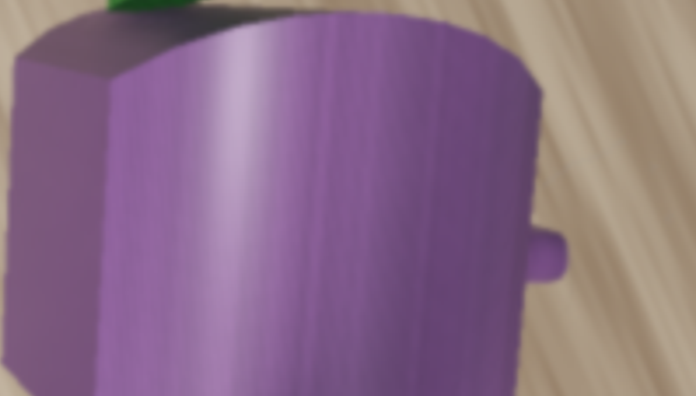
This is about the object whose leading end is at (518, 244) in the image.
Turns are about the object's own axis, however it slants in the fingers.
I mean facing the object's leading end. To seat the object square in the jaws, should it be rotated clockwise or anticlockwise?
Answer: clockwise

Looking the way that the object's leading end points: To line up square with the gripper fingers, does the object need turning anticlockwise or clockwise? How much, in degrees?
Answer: anticlockwise, 9.2°

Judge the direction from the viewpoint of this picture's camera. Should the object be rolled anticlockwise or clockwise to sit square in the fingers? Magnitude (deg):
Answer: anticlockwise, 9.2°

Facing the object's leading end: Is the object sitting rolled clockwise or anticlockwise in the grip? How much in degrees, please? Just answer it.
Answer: anticlockwise, 9.2°
